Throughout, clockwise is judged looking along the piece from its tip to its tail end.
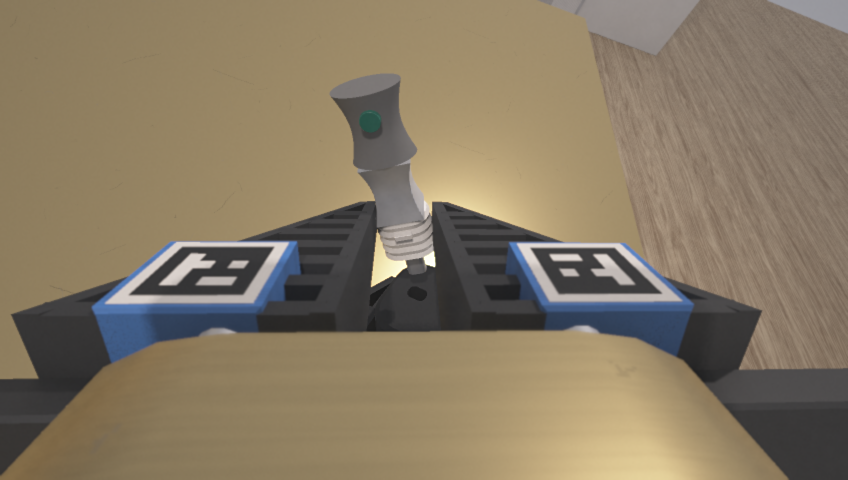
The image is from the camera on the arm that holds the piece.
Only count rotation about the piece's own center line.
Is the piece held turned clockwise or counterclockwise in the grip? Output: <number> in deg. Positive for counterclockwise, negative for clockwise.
1
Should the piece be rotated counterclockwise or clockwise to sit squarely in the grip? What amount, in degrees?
1° clockwise
